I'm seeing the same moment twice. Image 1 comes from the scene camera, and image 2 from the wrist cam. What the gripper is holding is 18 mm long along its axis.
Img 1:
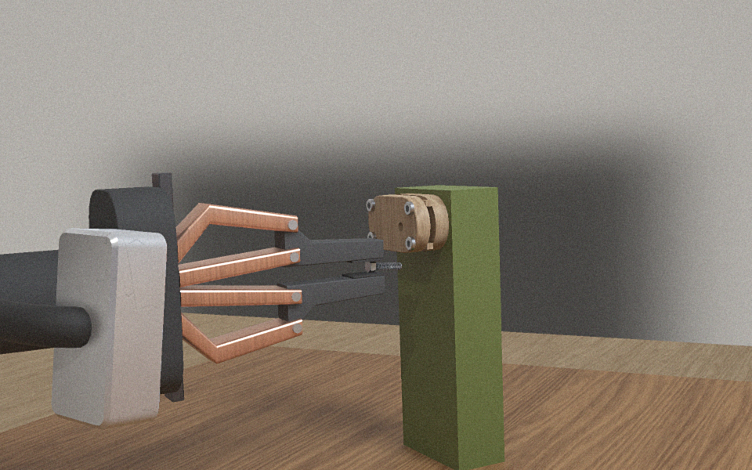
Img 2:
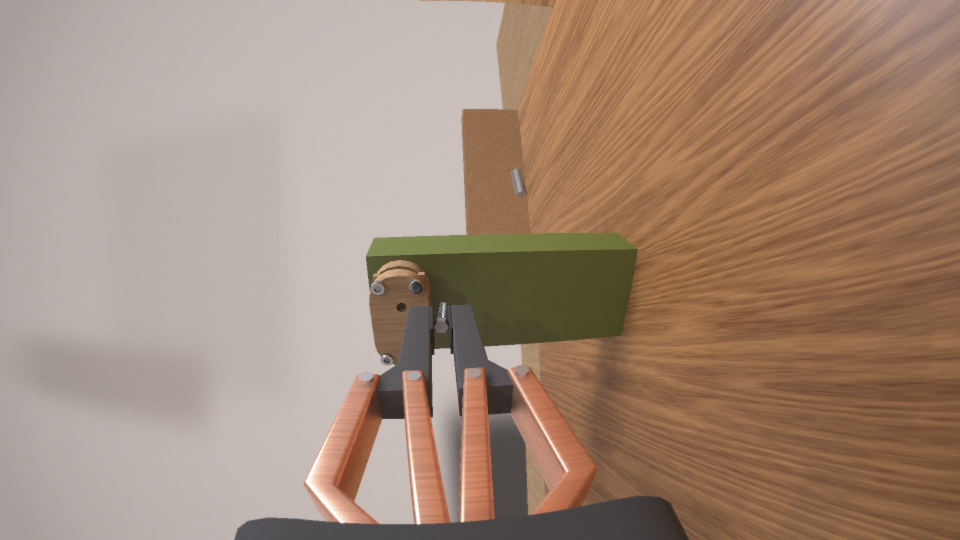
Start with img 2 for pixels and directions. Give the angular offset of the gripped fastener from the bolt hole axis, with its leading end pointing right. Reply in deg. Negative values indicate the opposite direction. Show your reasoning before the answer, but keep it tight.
Leading end at (443, 305)
10 mm back along its center line: (442, 316)
If it were straight, that would be at (444, 316)
The difference has a component of 2.0 px left
At about 2.29 px/mm, that's 2.0 / 2.29 = 0.9 mm
Its rear end leans asin(0.9 / 10) = 5° that way, so its leading end points right
Answer: 5
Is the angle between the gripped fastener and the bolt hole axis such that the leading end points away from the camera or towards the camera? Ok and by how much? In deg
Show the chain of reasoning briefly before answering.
If it were straight, the gripped fastener would be seen about 29° from end-on
It's seen about 29° from end-on
Its rear end leans 29 - 29 = 0°
Answer: 0°
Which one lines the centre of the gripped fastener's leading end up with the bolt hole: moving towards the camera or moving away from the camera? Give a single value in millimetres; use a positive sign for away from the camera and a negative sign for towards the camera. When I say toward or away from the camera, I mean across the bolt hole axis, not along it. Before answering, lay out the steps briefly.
Img 2: leading end at (443, 305), bolt hole at (401, 307)
Img 1: leading end at (400, 266), bolt hole at (400, 226)
Let g be the gap along the axis, d the offset away from img 2's camera, and s the offset to the right in img 2
s ≈ 19.5 mm
In img 2 it looks -3.7 mm out along the axis: 0.49 g + 0.87 d - 0.1 s = -3.7
In img 1 it looks 1.9 mm out along the axis: 0.87 g + 0.49 d + 0.1 s = 1.9
Solving: g = 1.6 mm, d = -2.9 mm
Answer: 2.9
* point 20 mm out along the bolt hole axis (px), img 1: (365, 229)
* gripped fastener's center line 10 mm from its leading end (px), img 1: (382, 266)
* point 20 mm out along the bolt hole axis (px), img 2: (398, 330)
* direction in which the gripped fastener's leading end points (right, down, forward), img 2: [-0.03, -0.41, 0.91]
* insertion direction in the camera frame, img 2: [-0.11, -0.40, 0.91]
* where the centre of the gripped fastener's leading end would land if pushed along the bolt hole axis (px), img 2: (443, 303)
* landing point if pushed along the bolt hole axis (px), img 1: (403, 265)
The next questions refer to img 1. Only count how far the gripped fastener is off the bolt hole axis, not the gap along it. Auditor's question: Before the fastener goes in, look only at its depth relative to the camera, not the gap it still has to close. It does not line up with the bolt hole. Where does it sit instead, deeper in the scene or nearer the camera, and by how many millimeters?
Deeper in the scene, 1.2 mm
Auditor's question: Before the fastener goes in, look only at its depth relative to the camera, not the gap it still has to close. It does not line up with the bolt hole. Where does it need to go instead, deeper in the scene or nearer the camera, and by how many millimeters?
Nearer the camera, 1.2 mm
